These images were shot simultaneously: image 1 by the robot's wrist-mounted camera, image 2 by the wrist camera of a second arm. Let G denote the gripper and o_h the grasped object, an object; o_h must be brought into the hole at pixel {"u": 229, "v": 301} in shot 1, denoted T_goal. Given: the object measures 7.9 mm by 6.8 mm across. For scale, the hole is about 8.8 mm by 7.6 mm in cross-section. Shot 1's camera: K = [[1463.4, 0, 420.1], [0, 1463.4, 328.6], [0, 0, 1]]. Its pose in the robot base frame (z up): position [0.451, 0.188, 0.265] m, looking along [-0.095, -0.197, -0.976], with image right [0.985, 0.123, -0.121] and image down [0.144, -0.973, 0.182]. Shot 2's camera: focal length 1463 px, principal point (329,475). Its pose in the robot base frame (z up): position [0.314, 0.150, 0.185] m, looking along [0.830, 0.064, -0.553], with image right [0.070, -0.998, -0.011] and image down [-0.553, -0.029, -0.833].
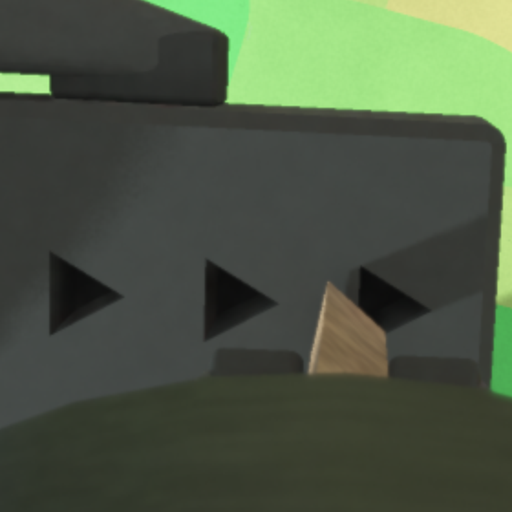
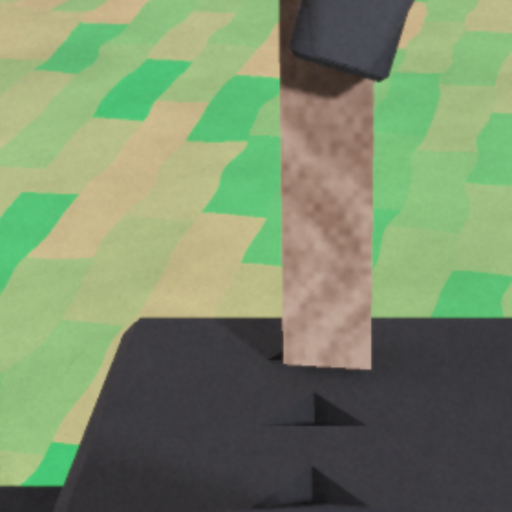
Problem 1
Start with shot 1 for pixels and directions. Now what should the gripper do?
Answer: Roll the object 10° counterclockwise, as seen from its rear end. Shift the object 11.4 mm left and 2.1 mm up in the image. Then push it straight in.
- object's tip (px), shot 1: (341,322)
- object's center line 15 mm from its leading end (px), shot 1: (339,355)
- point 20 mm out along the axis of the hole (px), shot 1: (209,343)
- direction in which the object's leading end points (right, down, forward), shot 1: [-0.04, -0.20, 0.98]
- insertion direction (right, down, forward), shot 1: [-0.04, -0.20, 0.98]
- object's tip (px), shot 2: (331,358)
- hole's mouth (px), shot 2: (313,414)
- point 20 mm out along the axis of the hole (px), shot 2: (312,174)
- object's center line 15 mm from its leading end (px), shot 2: (331,193)
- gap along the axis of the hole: 0.8 mm
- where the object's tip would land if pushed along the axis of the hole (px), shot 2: (331,366)
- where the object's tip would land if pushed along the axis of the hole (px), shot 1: (341,321)
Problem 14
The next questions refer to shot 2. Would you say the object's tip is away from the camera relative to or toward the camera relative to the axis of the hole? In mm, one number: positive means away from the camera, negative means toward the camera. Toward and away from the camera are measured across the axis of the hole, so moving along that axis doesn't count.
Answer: 11.5
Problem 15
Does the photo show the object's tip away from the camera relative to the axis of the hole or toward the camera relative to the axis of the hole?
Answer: away
